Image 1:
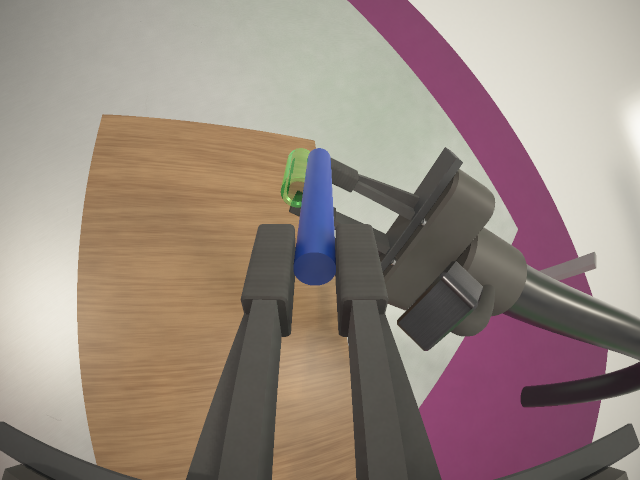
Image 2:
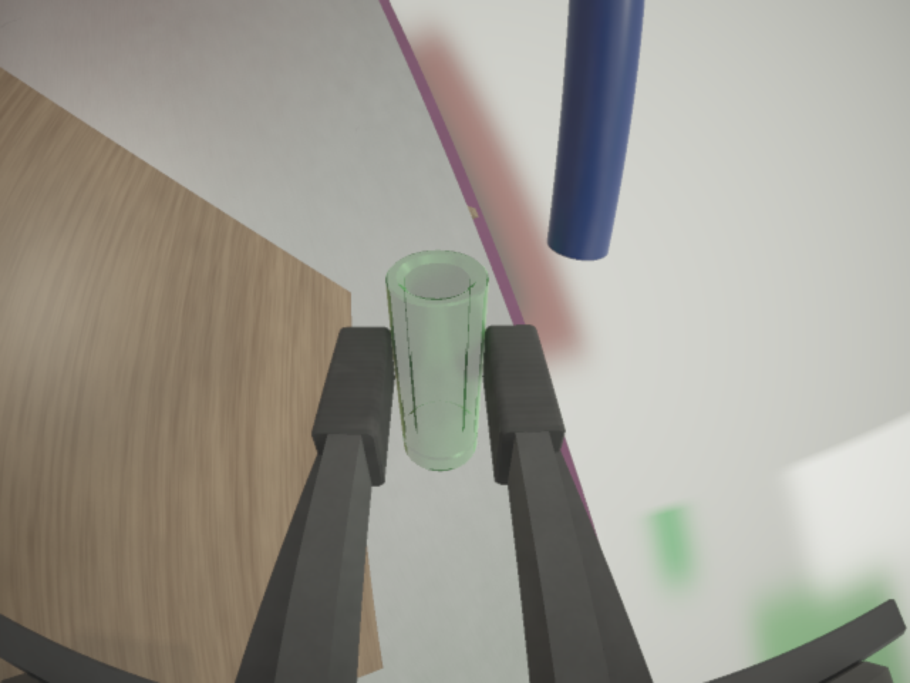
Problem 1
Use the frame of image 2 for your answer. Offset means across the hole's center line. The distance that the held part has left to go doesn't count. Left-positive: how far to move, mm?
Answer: 25.4 mm

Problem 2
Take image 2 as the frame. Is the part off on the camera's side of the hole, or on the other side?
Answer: the other side

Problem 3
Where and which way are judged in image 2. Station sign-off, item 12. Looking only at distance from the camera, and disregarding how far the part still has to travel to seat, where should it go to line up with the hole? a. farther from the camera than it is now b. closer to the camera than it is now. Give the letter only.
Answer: b

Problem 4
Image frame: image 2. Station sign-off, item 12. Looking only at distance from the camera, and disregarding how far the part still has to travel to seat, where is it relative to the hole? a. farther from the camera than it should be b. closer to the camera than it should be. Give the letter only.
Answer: a

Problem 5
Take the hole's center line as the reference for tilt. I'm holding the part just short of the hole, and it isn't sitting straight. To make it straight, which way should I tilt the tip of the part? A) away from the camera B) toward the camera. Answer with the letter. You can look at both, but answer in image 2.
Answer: A

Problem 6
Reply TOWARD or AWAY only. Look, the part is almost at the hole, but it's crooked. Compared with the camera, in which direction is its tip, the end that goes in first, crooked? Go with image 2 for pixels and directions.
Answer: TOWARD
